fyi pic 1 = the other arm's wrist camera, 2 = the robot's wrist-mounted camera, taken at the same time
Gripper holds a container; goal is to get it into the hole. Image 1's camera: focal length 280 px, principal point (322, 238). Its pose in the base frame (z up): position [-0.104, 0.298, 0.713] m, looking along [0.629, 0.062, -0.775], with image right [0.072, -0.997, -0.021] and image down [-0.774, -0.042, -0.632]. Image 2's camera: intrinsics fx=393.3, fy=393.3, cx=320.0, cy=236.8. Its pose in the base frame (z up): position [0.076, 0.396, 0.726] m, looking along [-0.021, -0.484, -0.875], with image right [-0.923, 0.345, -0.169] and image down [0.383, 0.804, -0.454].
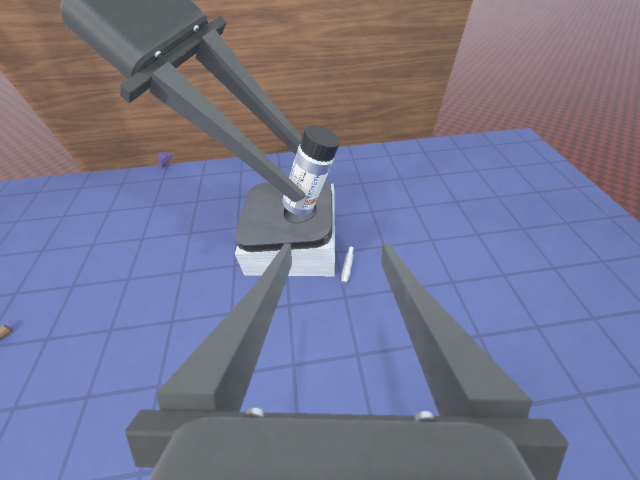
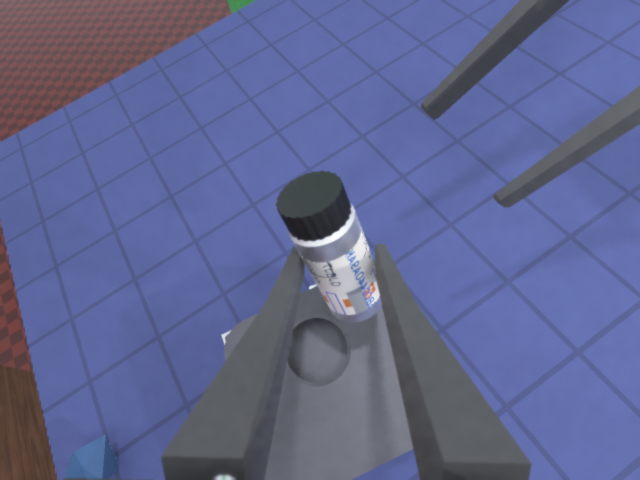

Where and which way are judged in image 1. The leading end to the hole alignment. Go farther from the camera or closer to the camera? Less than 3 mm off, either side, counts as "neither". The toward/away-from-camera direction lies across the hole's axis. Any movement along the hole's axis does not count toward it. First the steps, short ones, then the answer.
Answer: Leading end at (297, 205), hole at (299, 209)
Gap along the axis ≈ 34.4 mm
Pushed straight in, it lands at (304, 231)
Its miss has a component of 22.4 px closer to the camera
Scale that way ≈ 0.72 px/mm
Offset = 22.4 / 0.72 = 31.1 mm
=> farther

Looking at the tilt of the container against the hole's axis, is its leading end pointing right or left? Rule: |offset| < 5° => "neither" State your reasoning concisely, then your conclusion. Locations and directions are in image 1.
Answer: Leading end at (297, 205)
50 mm back along its center line: (315, 156)
If it were straight, that would be at (283, 155)
The difference has a component of 30.4 px right
At about 1.38 px/mm, that's 30.4 / 1.38 = 22.0 mm
Its tail end leans asin(22.0 / 50) = 26° that way, so its leading end points left
=> left
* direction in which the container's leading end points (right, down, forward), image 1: [-0.32, 0.62, 0.71]
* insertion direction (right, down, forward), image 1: [0.14, 0.63, 0.77]
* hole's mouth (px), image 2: (316, 349)
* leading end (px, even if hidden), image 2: (357, 300)
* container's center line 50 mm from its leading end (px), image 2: (323, 226)
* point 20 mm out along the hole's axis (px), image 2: (310, 345)
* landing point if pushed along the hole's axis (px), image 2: (359, 313)

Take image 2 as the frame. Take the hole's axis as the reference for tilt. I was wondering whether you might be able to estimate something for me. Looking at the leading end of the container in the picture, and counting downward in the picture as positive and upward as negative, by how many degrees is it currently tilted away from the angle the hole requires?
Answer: +23°

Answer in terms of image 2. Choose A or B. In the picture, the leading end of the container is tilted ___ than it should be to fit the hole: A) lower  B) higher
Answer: A

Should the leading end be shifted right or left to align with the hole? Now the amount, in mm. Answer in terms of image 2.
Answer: left, 24.4 mm
